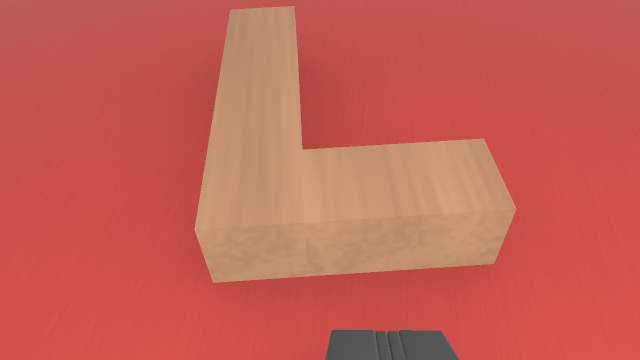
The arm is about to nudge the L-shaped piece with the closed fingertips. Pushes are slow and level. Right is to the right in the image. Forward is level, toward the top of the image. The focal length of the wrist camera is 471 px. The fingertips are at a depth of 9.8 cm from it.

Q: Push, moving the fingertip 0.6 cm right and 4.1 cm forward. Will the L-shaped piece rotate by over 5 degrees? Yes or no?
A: Yes
